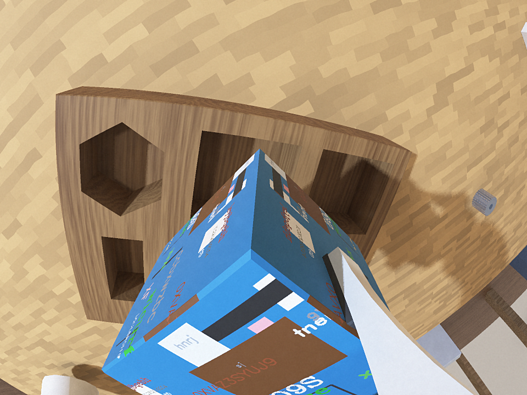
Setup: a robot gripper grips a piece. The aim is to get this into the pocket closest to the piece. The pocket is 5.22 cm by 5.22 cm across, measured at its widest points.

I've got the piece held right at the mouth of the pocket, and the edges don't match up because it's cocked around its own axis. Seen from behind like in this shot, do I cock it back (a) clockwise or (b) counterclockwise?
b

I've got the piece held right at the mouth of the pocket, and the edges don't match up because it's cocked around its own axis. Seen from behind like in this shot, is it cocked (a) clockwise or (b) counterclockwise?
a
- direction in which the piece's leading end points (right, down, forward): [0.01, -0.38, 0.92]

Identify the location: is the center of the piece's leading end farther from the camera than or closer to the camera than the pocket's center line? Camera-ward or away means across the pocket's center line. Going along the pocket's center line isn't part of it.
closer

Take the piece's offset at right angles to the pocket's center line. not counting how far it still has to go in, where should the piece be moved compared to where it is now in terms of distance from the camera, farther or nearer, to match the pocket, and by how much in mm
farther, 1.8 mm
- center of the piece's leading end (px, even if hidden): (260, 246)
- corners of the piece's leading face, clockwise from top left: (259, 151), (354, 244), (261, 313), (168, 244)

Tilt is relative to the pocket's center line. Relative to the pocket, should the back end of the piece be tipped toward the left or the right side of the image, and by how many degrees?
Toward the right side, 11.0 degrees

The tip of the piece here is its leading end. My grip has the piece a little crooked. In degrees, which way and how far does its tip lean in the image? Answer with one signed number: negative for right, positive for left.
-11.0°
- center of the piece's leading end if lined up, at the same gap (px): (268, 247)

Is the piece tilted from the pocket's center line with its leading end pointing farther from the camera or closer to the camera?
farther

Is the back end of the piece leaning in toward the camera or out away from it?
toward
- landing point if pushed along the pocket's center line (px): (239, 184)
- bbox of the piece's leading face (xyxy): [168, 151, 354, 313]
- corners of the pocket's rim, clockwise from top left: (201, 130), (302, 146), (278, 229), (189, 223)
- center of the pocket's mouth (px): (244, 185)
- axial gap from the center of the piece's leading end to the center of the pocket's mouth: 53.1 mm
